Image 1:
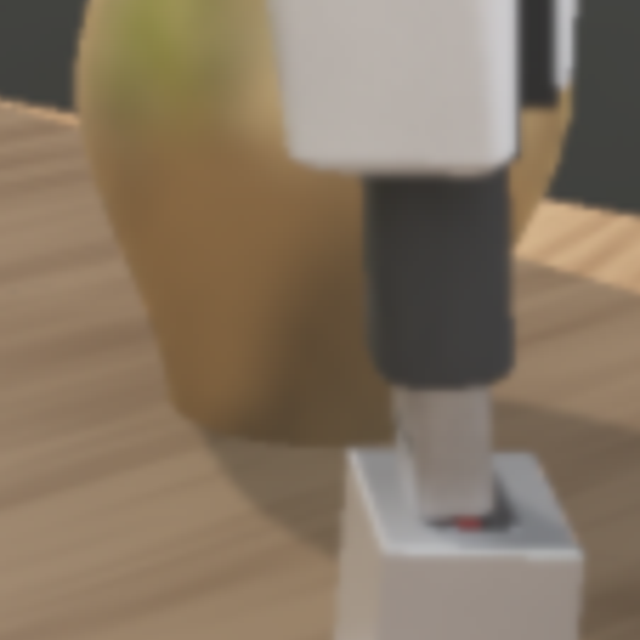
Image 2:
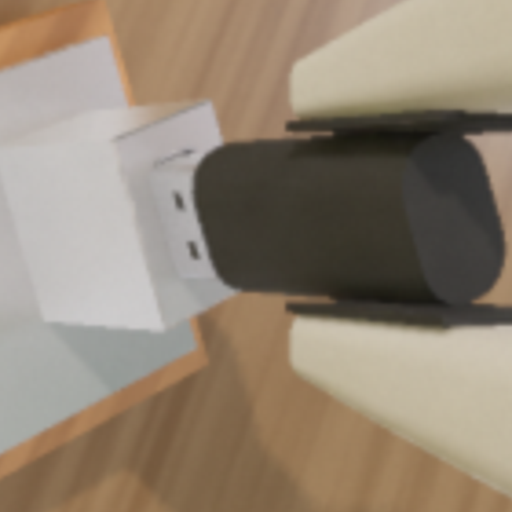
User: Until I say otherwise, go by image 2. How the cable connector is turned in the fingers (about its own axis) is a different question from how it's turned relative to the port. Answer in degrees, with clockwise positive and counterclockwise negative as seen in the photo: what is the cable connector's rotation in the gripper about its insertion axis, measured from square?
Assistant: -20°

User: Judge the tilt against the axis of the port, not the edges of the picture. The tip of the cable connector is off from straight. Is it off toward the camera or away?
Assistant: away

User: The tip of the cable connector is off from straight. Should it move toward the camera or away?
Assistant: toward

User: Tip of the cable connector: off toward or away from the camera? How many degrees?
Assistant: Away, 6°

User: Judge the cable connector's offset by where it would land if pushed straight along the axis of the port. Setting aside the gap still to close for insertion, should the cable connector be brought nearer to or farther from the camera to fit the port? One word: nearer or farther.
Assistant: farther

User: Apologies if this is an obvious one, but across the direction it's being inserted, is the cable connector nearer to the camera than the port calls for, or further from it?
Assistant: nearer
